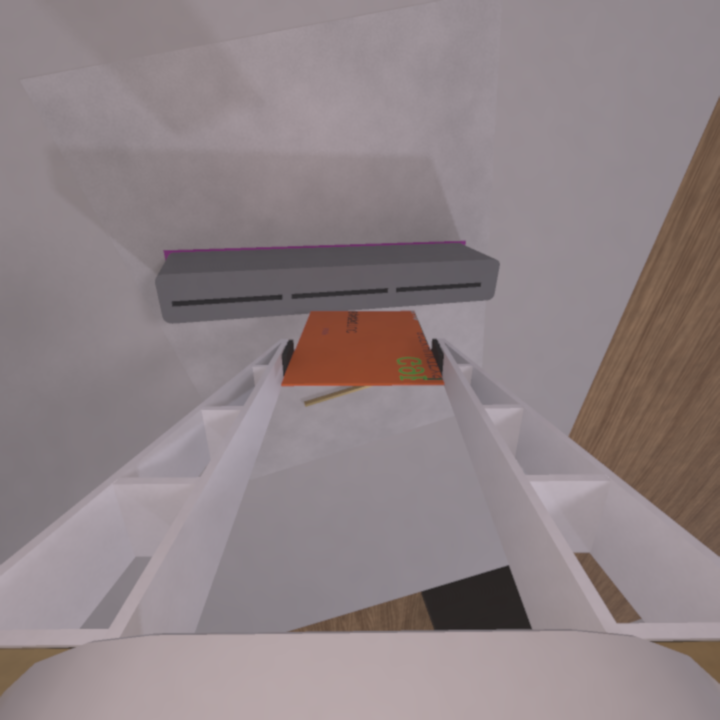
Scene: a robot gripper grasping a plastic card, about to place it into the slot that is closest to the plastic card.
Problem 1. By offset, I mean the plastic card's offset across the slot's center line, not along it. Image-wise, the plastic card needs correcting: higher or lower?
Higher
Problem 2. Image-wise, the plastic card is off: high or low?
Low
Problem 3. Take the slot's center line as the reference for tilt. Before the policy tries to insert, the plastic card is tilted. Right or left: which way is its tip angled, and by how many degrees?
Right, 15 degrees
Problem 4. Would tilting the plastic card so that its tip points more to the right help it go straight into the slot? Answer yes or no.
no
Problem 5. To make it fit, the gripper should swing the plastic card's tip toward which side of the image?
Left
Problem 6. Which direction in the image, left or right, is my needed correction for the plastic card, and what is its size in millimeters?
Left, 6 mm
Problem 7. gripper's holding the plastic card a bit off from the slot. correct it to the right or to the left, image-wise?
to the left
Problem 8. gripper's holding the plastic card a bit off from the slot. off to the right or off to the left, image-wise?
to the right
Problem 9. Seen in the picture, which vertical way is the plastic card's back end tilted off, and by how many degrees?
Up, 5°
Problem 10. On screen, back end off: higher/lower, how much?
Higher, 5°
